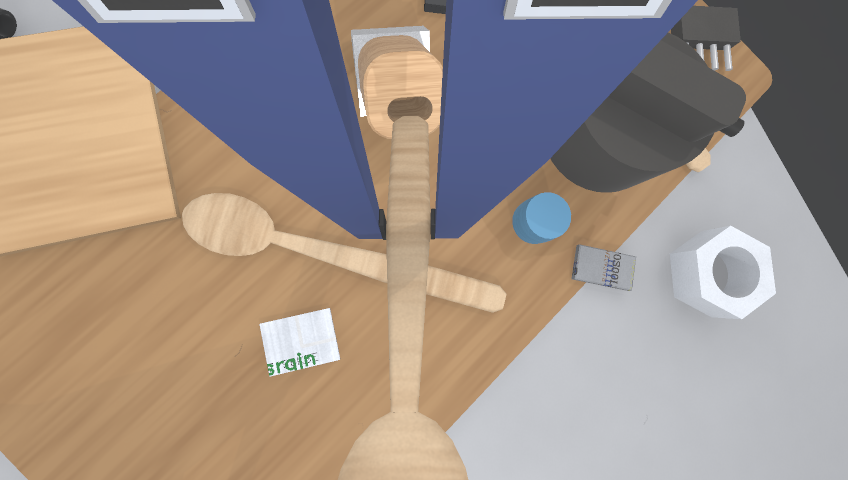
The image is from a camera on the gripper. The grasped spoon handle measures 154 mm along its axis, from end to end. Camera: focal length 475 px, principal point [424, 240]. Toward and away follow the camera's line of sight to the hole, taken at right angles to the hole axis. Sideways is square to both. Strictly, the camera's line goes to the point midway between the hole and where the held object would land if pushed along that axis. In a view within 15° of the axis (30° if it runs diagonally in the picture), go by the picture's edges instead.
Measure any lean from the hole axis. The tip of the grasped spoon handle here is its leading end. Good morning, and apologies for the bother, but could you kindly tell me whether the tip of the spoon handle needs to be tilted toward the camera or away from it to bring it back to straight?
Away

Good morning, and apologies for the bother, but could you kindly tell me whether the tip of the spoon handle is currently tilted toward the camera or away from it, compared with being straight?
Toward

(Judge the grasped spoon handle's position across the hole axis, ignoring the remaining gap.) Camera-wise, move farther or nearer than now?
Farther

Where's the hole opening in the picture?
[410, 110]

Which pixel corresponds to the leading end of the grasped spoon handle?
[410, 119]

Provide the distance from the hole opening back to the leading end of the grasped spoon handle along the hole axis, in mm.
15.1

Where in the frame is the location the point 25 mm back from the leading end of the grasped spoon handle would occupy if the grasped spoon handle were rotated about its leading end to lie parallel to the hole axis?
[421, 142]

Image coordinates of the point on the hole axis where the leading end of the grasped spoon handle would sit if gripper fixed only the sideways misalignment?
[415, 121]

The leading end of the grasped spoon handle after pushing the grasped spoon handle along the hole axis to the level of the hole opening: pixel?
[405, 108]

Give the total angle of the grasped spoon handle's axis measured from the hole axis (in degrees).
19
